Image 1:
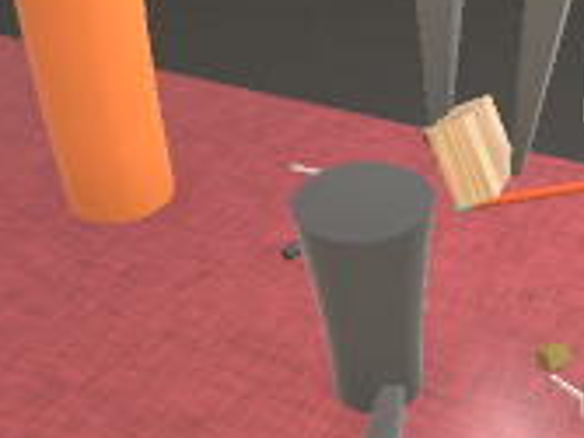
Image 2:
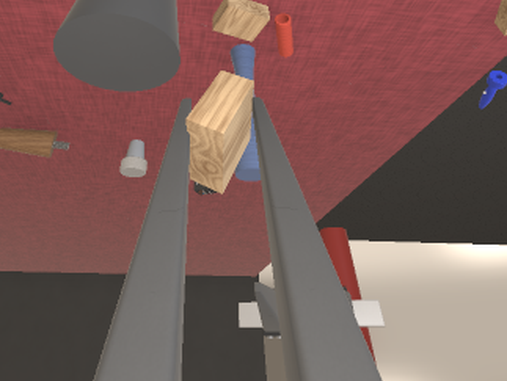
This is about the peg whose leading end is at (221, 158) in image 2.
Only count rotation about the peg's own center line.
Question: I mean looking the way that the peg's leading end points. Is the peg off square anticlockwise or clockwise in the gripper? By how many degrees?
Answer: 27 degrees clockwise
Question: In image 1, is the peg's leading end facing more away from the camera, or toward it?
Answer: Toward
